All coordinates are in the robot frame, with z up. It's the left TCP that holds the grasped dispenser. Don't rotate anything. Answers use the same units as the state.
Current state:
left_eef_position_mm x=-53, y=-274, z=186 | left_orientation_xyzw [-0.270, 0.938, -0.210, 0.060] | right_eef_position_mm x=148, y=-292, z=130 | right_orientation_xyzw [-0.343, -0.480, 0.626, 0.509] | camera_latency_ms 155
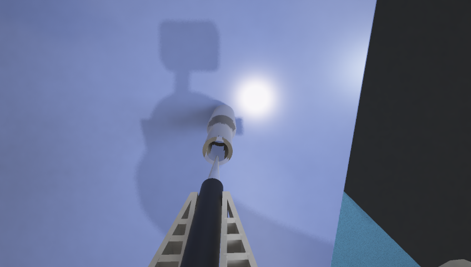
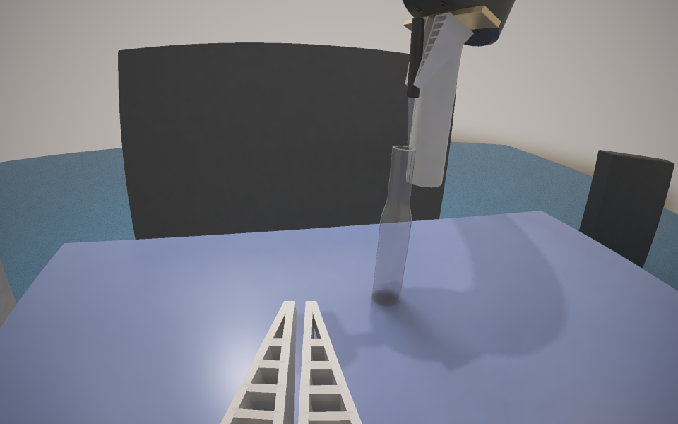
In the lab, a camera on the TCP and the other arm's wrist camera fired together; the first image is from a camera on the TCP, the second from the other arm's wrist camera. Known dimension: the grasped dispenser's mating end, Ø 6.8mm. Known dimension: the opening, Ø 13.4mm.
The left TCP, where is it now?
x=-53, y=-274, z=186

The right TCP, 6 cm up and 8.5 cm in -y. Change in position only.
x=0, y=-85, z=60
